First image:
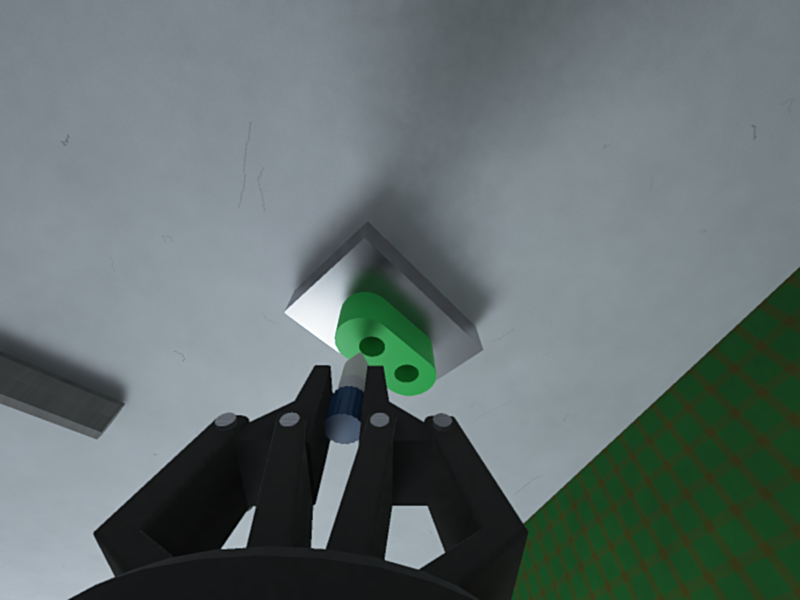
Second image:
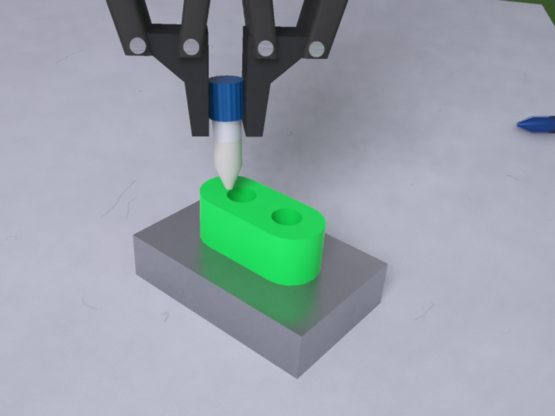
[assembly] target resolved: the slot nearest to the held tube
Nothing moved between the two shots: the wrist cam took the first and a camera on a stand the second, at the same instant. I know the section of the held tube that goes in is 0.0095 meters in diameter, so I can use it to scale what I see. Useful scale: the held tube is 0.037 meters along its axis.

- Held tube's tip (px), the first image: (360, 355)
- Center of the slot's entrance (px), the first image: (372, 346)
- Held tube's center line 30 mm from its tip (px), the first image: (347, 410)
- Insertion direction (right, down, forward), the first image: [-0.01, -0.54, 0.84]
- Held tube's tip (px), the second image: (229, 188)
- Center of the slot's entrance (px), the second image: (241, 194)
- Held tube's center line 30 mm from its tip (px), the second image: (226, 102)
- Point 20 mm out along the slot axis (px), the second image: (243, 142)
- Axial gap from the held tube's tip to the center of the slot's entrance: 3.4 mm
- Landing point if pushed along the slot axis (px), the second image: (229, 196)
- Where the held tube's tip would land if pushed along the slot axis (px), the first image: (360, 349)
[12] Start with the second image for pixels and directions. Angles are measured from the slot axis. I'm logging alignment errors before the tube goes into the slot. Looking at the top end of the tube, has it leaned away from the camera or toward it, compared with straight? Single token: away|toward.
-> away
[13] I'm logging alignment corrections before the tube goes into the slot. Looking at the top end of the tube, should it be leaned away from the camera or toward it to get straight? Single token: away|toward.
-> toward
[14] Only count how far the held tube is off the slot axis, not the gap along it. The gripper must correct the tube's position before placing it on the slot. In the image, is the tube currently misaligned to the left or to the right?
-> To the left
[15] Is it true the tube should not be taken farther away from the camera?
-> No
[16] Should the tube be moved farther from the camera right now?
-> Yes
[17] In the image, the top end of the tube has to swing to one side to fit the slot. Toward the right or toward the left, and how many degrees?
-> Toward the right, 3°
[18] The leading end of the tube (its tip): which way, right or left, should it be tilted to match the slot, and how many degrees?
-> Left, 3°
